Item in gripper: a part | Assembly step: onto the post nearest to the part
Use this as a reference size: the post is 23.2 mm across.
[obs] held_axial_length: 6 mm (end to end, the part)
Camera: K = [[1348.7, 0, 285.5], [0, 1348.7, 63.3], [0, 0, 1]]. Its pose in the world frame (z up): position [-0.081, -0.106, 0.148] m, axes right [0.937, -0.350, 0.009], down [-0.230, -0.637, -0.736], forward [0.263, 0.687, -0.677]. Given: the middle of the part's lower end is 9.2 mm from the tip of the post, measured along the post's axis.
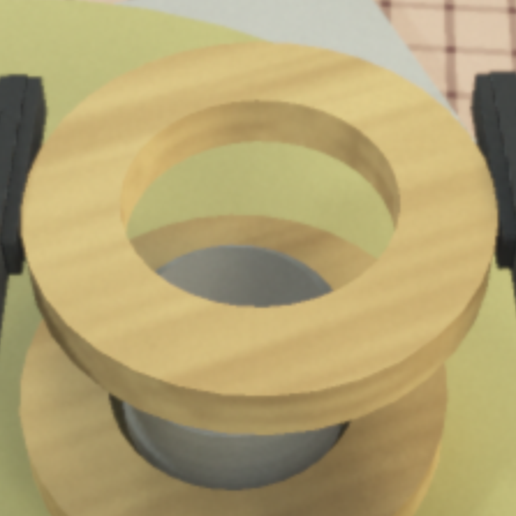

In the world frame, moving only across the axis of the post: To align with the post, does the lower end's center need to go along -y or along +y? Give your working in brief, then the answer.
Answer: Move right ≈ -2.8 mm, along [0.95, -0.32, 0.00]
Move farther from the camera ≈ -3.1 mm, along [0.32, 0.95, 0.00]
y: -2.8 × -0.32 + -3.1 × 0.95 = -2.0 mm
=> -y

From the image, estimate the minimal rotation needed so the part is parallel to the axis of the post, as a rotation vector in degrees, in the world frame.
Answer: [1, 0, 0]

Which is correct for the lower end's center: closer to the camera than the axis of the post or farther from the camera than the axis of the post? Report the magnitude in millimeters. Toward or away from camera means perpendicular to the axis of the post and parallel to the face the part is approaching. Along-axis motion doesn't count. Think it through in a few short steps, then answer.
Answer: Lower end at (260, 237), post at (233, 322)
Gap along the axis ≈ 9.2 mm
Pushed straight on, it lands at (260, 297)
Its miss has a component of 24.9 px farther from the camera
Scale that way ≈ 8.14 px/mm
Offset = 24.9 / 8.14 = 3.1 mm
=> 3.1 mm farther

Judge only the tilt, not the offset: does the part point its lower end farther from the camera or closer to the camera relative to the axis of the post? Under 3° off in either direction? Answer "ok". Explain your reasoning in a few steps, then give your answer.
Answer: If it were straight, the part would be seen about 40° from end-on
It's seen about 41° from end-on
Its upper end leans 41 - 40 = 1° farther from the camera, so its lower end points closer to the camera
=> ok

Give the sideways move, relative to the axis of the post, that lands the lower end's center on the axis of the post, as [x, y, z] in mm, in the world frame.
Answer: [-3.6, -2.0, 0.0]

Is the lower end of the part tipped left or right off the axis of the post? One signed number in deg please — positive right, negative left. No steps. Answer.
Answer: 0

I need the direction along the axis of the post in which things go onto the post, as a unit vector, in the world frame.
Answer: [0.00, 0.00, -1.00]

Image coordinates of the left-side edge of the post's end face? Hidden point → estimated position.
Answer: (135, 324)

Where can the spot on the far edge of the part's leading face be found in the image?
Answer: (256, 83)

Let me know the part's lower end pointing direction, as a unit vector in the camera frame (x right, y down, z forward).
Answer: [-0.01, 0.75, 0.66]
